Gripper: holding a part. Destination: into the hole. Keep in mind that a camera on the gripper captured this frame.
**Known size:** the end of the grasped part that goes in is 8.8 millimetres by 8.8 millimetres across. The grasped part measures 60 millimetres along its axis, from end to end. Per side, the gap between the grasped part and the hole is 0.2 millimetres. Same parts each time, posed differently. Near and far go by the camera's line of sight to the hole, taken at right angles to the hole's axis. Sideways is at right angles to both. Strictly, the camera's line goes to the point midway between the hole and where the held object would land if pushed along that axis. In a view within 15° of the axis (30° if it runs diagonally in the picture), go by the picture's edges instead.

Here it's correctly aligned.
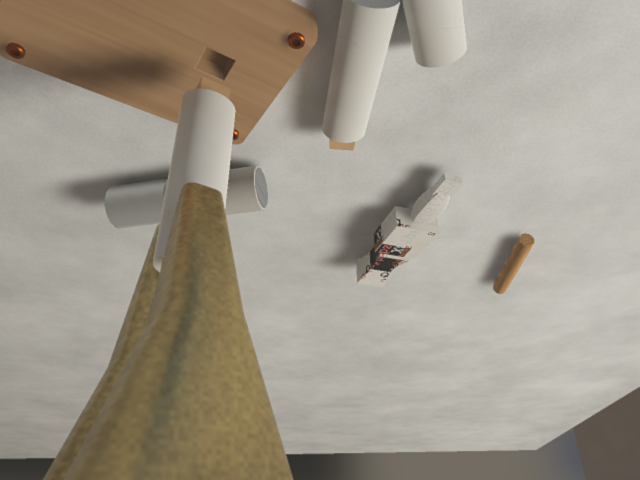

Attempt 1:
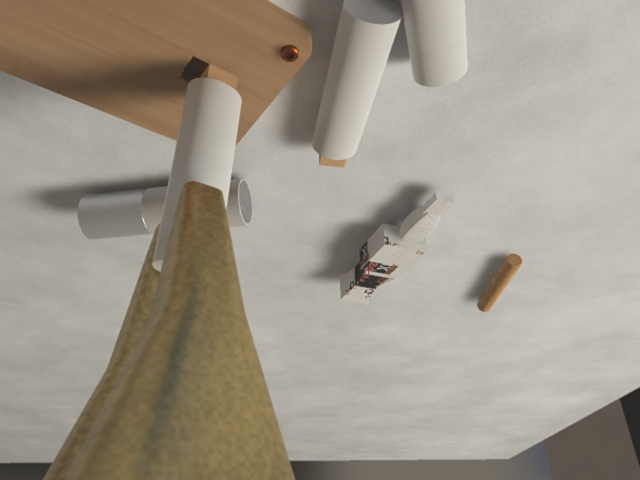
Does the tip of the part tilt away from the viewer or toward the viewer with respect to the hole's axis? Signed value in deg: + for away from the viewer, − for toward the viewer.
-6.7
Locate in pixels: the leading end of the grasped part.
[217, 78]
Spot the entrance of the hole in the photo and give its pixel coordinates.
[201, 74]

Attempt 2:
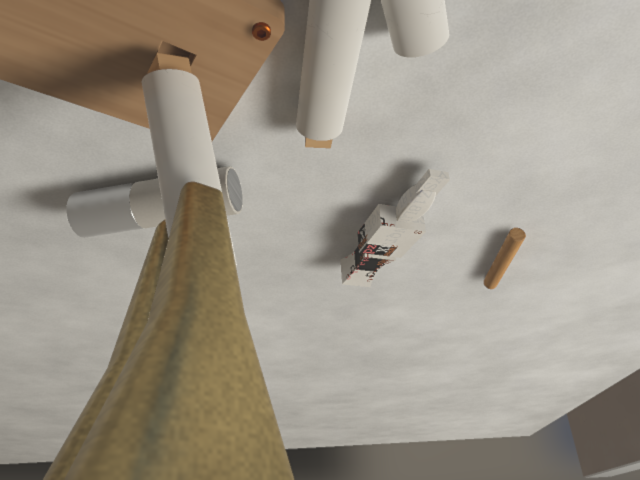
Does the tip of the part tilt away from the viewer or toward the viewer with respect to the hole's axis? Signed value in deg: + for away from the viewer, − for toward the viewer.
-9.6
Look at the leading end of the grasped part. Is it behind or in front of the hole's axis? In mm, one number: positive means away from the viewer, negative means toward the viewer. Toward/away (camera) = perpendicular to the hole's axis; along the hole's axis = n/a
-0.4
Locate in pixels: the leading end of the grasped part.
[167, 64]
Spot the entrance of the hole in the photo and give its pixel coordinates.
[173, 60]

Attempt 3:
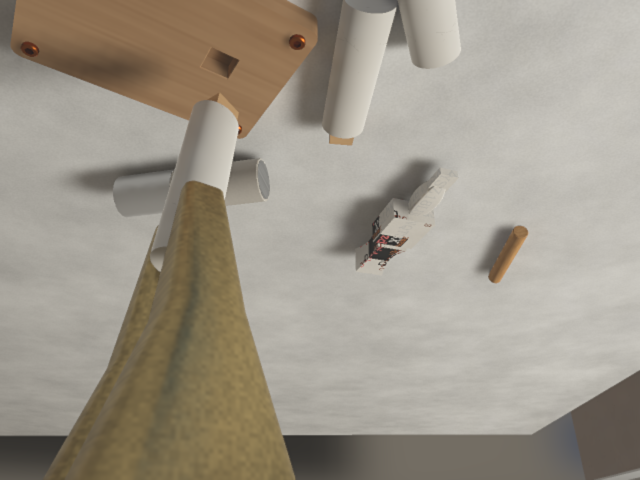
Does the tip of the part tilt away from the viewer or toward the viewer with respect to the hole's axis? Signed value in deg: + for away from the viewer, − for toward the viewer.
+8.7
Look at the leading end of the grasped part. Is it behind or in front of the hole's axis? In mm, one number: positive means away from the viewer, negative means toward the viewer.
+0.4
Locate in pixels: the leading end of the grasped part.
[218, 108]
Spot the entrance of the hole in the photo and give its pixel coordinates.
[219, 63]

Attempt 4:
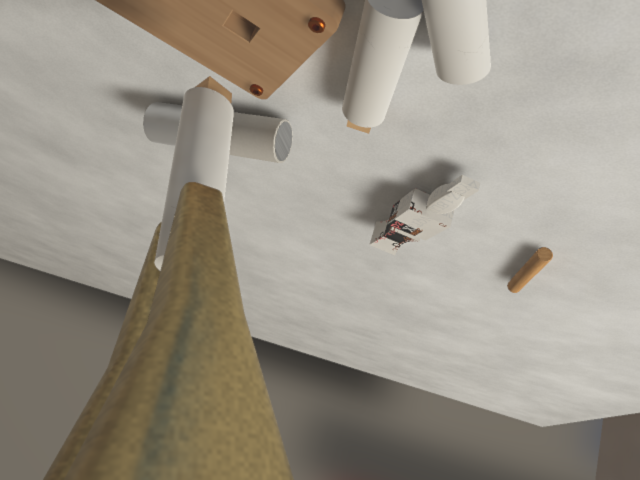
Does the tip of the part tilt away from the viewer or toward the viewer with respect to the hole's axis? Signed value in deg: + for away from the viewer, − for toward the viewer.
+17.6
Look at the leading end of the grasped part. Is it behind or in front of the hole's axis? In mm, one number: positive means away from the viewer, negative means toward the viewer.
0.0
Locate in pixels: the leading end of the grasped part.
[211, 91]
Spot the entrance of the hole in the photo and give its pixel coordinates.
[240, 27]

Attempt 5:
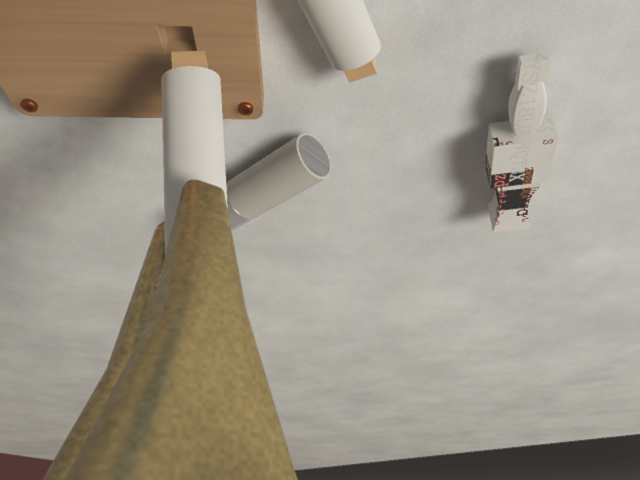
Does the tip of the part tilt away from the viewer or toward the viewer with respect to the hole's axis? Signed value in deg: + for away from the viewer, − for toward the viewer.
-12.5
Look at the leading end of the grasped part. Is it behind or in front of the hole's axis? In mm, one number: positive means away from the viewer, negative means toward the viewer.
-1.7
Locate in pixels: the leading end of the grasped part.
[190, 60]
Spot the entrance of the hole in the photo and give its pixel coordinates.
[177, 40]

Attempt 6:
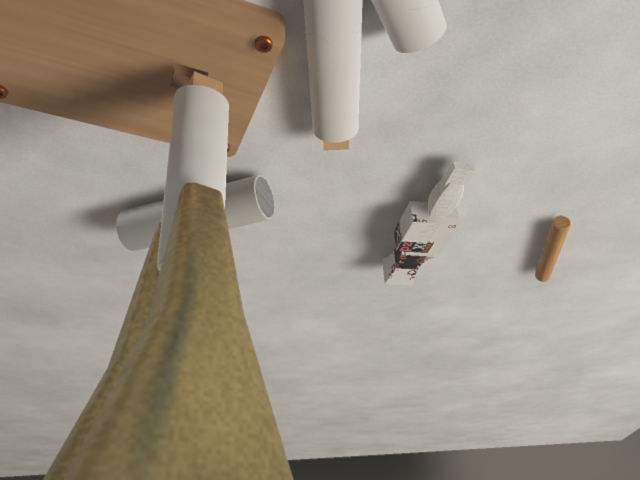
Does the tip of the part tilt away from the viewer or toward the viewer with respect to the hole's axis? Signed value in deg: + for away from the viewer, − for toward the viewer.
-1.9
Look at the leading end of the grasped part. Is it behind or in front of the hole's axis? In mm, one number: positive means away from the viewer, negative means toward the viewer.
-3.7
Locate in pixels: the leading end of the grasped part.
[203, 86]
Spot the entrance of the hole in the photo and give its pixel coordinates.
[188, 79]
